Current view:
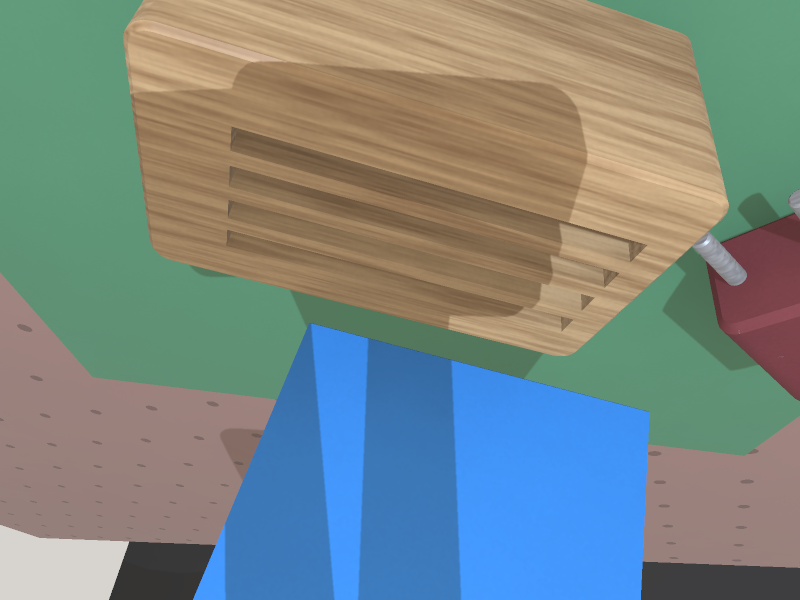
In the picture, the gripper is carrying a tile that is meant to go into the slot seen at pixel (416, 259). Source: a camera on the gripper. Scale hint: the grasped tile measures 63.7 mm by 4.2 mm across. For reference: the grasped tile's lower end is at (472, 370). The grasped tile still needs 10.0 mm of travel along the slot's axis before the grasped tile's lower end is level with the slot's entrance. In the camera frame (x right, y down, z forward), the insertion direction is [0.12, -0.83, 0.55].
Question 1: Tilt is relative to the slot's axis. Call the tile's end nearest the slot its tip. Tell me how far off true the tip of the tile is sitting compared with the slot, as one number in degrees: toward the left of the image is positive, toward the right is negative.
-8°
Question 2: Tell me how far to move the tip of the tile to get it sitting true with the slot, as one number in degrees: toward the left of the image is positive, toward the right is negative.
8°
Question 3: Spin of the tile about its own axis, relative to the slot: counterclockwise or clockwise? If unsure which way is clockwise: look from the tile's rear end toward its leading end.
counterclockwise
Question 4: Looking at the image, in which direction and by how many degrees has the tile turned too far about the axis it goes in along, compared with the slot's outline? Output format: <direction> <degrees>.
counterclockwise 12
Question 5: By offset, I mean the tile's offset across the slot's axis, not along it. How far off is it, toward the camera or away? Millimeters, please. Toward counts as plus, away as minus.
-19 mm
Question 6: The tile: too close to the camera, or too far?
Too far
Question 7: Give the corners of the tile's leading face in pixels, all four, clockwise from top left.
(309, 322), (649, 411), (640, 420), (311, 333)
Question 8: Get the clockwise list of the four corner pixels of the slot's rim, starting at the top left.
(228, 199), (595, 297), (581, 311), (227, 218)
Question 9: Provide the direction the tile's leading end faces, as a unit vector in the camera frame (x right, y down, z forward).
[0.26, -0.80, 0.54]
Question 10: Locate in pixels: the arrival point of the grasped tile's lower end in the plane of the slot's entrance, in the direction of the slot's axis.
(475, 325)
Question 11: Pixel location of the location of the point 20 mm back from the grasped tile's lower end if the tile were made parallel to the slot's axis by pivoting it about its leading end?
(466, 475)
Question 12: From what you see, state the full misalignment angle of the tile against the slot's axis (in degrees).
8
